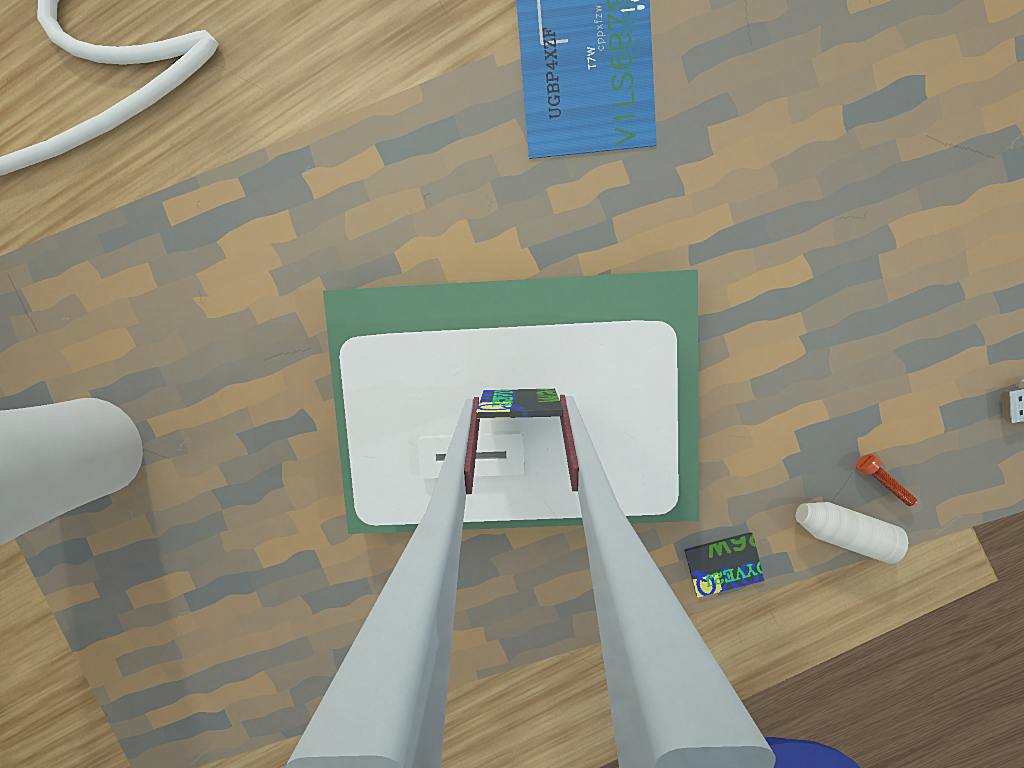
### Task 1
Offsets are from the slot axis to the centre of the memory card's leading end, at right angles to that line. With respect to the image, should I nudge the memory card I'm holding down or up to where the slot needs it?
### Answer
down
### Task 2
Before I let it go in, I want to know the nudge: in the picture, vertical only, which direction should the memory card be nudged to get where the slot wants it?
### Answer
Down
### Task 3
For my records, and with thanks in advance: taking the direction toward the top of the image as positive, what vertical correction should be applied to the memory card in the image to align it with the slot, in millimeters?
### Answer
-22.6 mm
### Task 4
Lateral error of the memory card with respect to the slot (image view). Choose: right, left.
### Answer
Right
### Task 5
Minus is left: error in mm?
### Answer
16.7 mm
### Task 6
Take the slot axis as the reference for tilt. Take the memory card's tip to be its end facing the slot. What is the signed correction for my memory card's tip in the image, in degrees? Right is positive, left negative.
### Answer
2°
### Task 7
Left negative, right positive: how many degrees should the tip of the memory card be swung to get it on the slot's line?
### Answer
2°
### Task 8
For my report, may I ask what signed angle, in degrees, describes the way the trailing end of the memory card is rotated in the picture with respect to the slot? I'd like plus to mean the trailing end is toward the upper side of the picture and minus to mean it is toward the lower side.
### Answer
-3°
